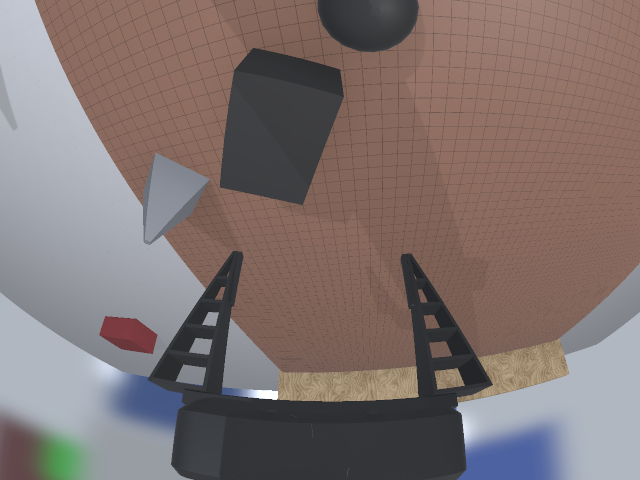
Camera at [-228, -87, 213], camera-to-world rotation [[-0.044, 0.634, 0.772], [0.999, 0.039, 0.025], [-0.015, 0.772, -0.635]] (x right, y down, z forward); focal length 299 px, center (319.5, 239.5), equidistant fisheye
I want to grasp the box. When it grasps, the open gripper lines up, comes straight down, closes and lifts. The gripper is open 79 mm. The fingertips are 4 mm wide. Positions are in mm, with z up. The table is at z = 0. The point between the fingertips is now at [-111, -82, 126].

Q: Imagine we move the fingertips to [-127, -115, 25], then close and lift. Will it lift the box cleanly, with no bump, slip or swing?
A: Yes.
